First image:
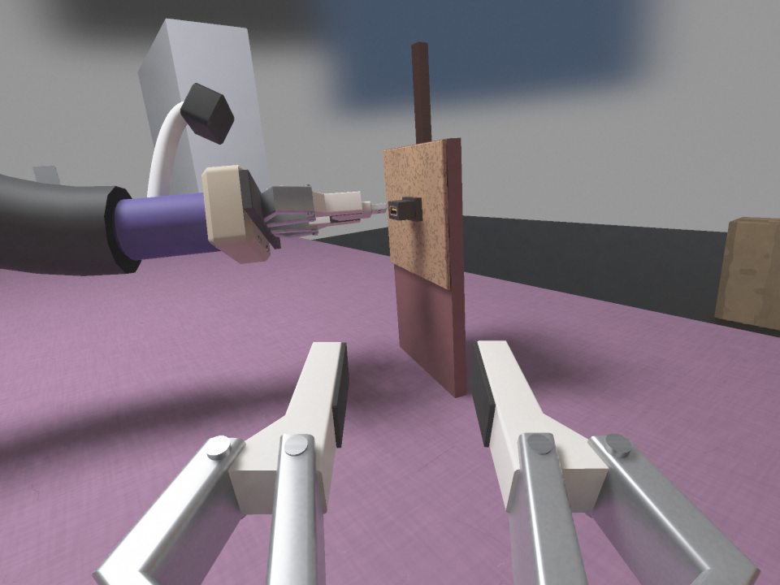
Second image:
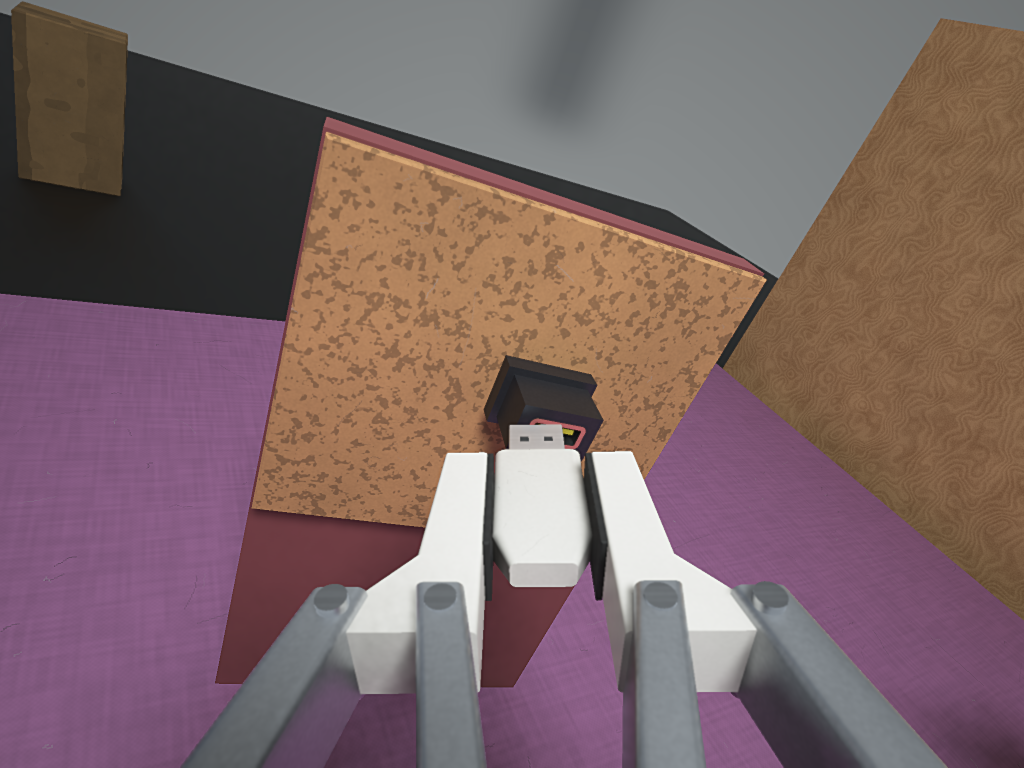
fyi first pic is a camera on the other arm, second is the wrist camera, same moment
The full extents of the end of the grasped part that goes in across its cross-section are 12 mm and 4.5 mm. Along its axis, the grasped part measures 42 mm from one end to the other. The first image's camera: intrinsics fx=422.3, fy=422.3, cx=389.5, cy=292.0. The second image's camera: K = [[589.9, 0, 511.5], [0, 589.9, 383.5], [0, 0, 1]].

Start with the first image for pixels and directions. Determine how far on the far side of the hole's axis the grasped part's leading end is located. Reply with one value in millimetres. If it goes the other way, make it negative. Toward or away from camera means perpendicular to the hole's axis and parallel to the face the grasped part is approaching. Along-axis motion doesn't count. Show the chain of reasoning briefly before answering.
The first image: tip at (385, 208), hole at (393, 210)
The second image: tip at (535, 432), hole at (555, 434)
Let g be the gap along the axis, d the offset away from the first image's camera, and s the offset downward in the first image
s ≈ -2.6 mm
In the first image it looks 5.5 mm out along the axis: 0.93 g + 0.36 d = 5.5
In the second image it looks -4.0 mm across the axis (right is positive): -0.82 d - 0.57 s = -4.0
Solving: g = 3.3 mm, d = 6.7 mm
Answer: +6.7

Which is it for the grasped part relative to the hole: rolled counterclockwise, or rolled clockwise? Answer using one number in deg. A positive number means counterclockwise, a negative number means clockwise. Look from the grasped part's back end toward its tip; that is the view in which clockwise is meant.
+21

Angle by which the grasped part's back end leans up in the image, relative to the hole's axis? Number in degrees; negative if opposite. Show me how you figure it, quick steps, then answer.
Tip at (385, 208)
10 mm back along its center line: (373, 209)
If it were straight, that would be at (373, 209)
The difference has a component of 0.1 px up in the image
At about 1.33 px/mm, that's 0.1 / 1.33 = 0.1 mm
Its back end leans asin(0.1 / 10) = 1° that way, so its tip points down in the image
Answer: +1

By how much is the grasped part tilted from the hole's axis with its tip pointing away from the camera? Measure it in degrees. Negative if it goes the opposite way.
-12
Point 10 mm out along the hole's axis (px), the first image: (381, 212)
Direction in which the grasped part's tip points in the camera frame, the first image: [0.98, -0.12, 0.13]
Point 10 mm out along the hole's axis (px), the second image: (566, 461)
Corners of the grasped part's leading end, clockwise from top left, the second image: (509, 424), (561, 423), (561, 439), (509, 440)
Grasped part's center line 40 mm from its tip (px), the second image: (543, 566)
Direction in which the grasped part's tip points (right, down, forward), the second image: [0.00, -0.51, 0.86]
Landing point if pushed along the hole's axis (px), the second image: (532, 423)
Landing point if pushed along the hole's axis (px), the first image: (389, 207)
